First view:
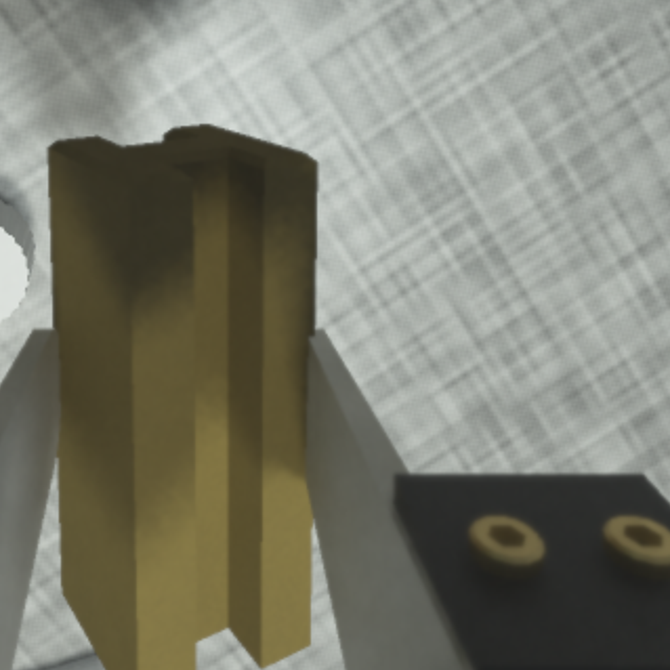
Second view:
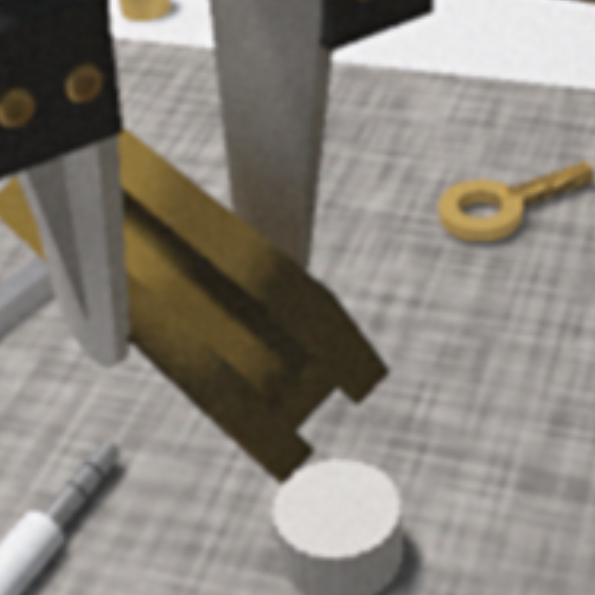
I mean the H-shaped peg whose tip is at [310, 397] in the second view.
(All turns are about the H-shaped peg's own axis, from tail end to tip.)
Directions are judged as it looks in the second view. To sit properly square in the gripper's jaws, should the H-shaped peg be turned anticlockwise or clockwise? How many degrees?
Clockwise, 29 degrees

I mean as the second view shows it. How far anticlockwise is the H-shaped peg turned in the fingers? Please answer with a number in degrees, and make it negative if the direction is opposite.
29
